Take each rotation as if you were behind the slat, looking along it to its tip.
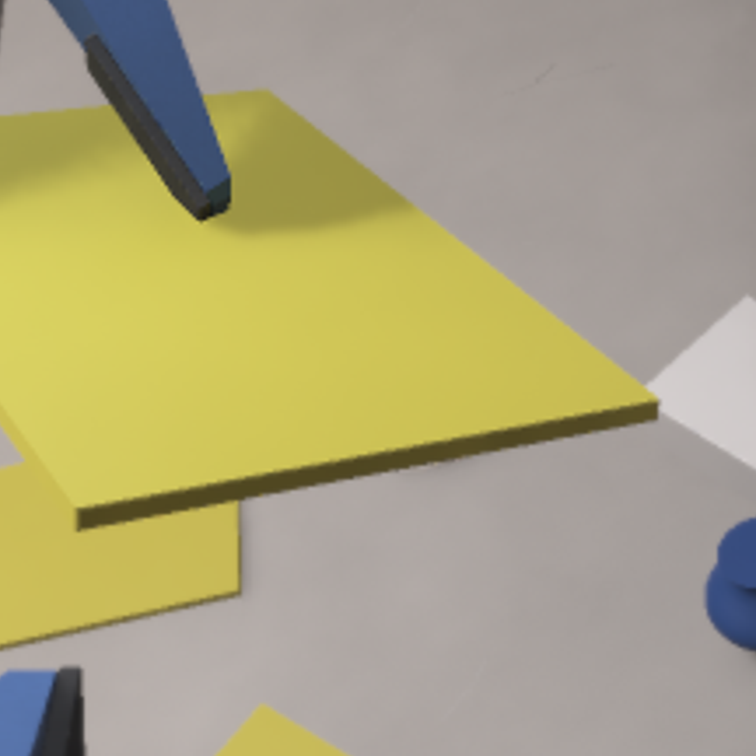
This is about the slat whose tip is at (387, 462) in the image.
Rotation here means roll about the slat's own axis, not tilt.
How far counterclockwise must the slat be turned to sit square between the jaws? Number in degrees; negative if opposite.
-27.4
